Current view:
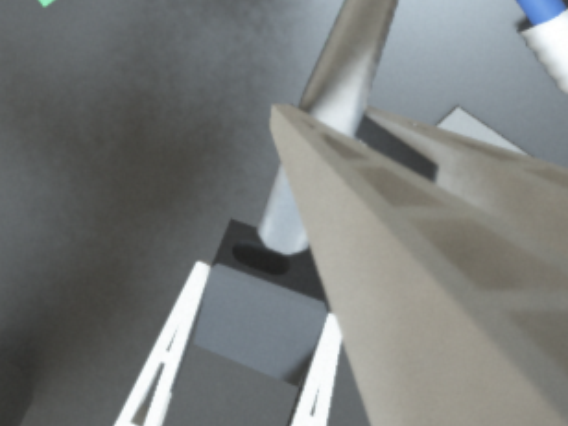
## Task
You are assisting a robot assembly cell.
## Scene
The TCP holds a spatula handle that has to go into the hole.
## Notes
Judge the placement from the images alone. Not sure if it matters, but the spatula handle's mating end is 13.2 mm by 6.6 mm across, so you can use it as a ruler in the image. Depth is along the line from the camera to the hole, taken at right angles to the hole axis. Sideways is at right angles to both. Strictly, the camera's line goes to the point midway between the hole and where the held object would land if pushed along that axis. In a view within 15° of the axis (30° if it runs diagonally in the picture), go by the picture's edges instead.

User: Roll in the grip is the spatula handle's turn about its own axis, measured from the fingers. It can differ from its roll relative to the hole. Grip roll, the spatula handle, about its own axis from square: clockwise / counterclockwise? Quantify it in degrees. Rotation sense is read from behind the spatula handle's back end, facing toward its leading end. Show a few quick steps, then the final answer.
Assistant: Across its leading end, its midline runs from (263, 240) to (293, 251)
Square in the fingers, that would run from (263, 245) to (293, 246)
So it's rolled about 25° clockwise
Answer: 25 degrees clockwise
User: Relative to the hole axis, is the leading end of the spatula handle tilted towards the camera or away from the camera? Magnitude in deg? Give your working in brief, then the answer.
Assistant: Leading end at (278, 245)
50 mm back along its center line: (335, 96)
If it were straight, that would be at (324, 91)
The difference has a component of 2.5 px towards the camera
At about 2.55 px/mm, that's 2.5 / 2.55 = 1.0 mm
Its back end leans asin(1.0 / 50) = 1° that way, so its leading end points away from the camera
Answer: 1 degree away
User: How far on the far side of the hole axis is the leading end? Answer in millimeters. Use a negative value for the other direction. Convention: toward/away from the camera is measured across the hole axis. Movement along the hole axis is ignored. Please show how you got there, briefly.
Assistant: Leading end at (278, 245), hole at (261, 257)
Gap along the axis ≈ 10.6 mm
Pushed straight in, it lands at (271, 271)
Its miss has a component of 10.5 px towards the camera
Scale that way ≈ 2.72 px/mm
Offset = 10.5 / 2.72 = 3.9 mm
Answer: -3.9
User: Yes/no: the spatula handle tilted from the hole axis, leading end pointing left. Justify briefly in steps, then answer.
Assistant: Leading end at (278, 245)
50 mm back along its center line: (335, 96)
If it were straight, that would be at (324, 91)
The difference has a component of 11.6 px right
At about 4.91 px/mm, that's 11.6 / 4.91 = 2.4 mm
Its back end leans asin(2.4 / 50) = 3° that way, so its leading end points left
Answer: Yes
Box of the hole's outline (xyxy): [232, 240, 290, 275]
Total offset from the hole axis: 5.2 mm
